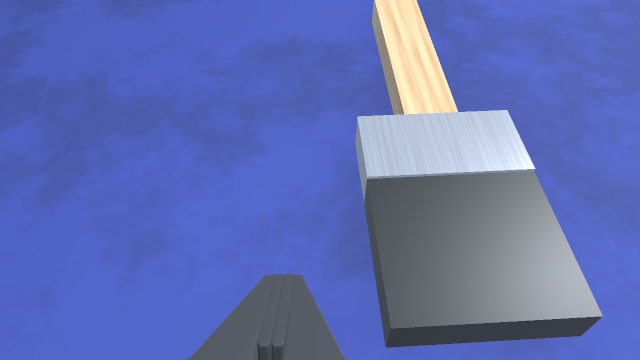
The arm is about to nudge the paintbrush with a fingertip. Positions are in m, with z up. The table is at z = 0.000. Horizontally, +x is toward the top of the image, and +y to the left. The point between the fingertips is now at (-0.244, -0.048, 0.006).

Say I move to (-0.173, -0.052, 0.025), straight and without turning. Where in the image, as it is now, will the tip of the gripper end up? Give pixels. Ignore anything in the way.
(302, 65)

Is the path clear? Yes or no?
Yes

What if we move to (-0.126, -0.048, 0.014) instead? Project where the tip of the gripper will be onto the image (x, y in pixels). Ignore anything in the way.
(297, 17)
